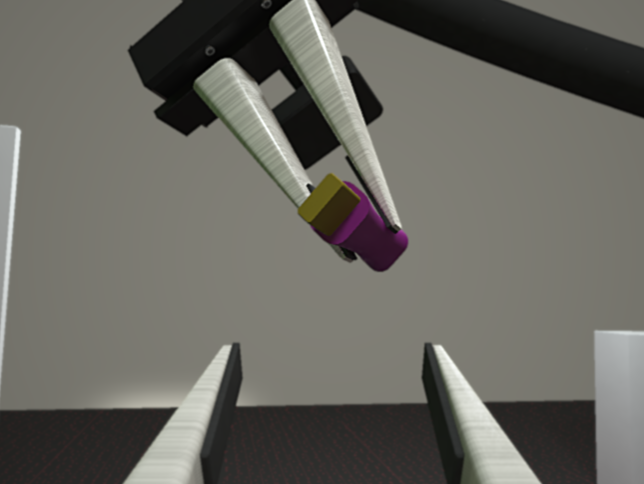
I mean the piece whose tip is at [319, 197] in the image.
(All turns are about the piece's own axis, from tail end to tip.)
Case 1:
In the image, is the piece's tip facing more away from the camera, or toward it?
Toward

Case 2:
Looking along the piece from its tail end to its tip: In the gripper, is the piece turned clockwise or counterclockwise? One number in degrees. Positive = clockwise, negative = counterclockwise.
16.5

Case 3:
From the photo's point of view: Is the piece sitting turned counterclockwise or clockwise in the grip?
Counterclockwise
